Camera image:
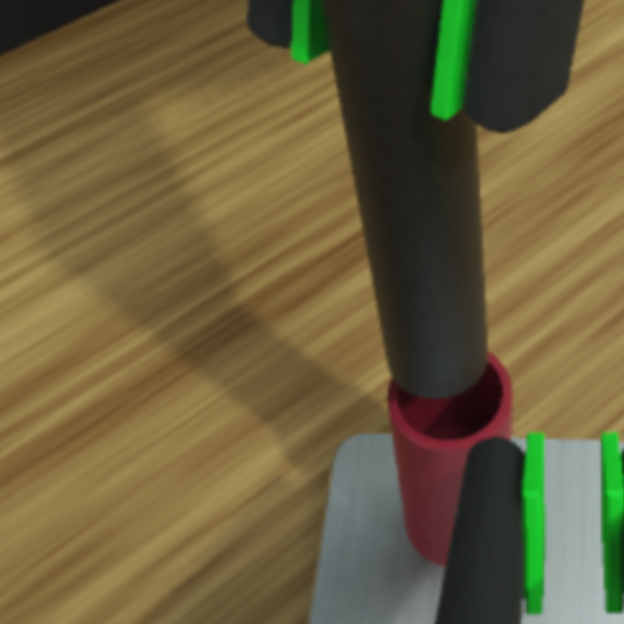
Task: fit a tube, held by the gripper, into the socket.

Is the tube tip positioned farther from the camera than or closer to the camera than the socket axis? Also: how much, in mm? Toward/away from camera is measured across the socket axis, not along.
3 mm farther
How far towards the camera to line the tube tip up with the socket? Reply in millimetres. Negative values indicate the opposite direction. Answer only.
+3
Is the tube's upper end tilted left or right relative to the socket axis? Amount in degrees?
1 degree left
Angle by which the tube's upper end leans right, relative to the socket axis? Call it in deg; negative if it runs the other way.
-1
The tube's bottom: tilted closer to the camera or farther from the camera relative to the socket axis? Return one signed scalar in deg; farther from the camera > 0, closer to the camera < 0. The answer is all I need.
-1
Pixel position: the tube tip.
(437, 354)
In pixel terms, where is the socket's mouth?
(450, 392)
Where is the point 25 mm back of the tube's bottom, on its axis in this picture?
(426, 254)
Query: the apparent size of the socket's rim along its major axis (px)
107
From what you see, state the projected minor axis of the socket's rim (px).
93
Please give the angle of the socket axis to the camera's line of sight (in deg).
30
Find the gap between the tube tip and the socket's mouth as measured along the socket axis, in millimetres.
8
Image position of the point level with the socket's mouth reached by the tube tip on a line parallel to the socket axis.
(439, 379)
